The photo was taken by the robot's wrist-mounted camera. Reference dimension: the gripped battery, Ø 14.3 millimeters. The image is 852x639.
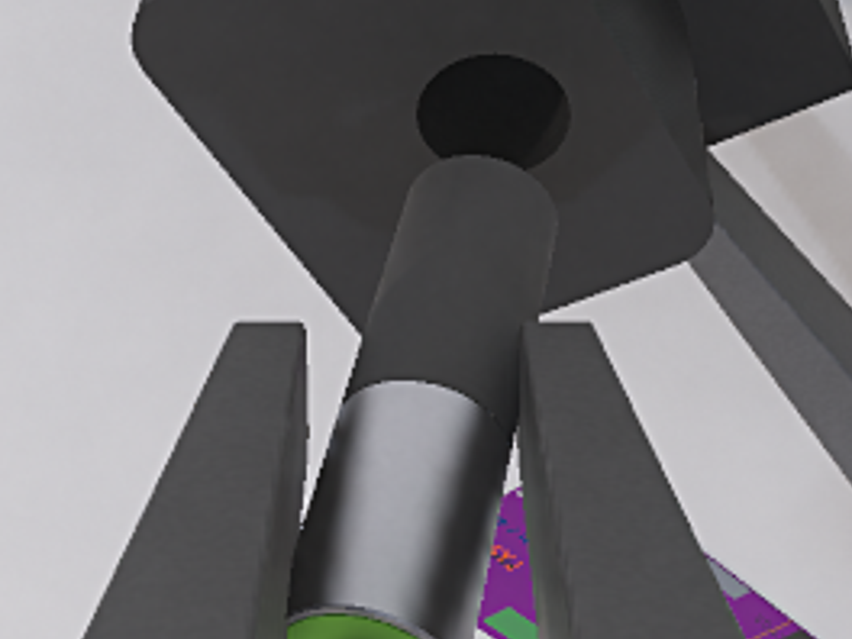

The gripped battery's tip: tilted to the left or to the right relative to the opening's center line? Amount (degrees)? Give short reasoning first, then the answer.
Tip at (482, 212)
30 mm back along its center line: (418, 456)
If it were straight, that would be at (476, 463)
The difference has a component of 58.2 px to the left
At about 12.64 px/mm, that's 58.2 / 12.64 = 4.6 mm
Its back end leans asin(4.6 / 30) = 9° that way, so its tip points to the right
Answer: 9° right
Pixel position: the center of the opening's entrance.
(493, 116)
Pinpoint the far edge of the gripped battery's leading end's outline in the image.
(481, 269)
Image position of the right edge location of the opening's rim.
(570, 118)
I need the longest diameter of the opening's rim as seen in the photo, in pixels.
154
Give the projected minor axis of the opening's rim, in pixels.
121
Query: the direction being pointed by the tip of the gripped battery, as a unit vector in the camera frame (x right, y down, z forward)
[0.20, -0.61, 0.77]
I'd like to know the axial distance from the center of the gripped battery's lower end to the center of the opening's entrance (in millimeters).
13.6
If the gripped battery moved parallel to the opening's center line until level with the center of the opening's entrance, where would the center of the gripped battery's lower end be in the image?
(484, 123)
